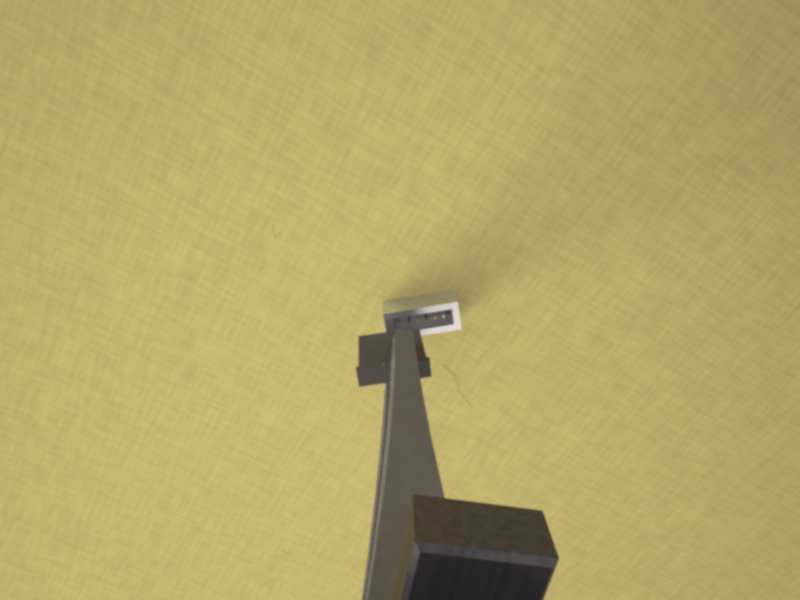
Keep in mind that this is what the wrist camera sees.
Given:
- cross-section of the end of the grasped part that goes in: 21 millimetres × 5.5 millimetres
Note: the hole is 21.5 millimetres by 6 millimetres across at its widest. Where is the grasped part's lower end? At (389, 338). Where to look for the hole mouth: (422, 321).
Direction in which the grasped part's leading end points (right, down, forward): [-0.07, -0.40, 0.92]
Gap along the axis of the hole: 2 mm
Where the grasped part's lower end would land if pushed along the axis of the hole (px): (389, 336)
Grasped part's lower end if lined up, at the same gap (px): (422, 323)
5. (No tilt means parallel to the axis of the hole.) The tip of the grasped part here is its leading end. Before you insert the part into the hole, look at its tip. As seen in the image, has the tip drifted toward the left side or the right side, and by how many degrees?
The left side, 3 degrees
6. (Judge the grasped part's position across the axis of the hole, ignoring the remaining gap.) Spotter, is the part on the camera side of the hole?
No
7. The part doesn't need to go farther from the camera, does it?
No, it doesn't.
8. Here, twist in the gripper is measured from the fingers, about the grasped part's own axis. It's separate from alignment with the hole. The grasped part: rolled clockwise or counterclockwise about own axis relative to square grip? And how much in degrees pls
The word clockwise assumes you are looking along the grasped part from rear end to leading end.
16° counterclockwise
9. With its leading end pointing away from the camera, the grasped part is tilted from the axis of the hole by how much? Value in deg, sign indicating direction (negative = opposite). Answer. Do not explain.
-1
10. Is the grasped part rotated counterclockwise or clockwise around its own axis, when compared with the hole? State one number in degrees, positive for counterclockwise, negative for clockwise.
-3
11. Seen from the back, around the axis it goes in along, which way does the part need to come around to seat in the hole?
Counterclockwise
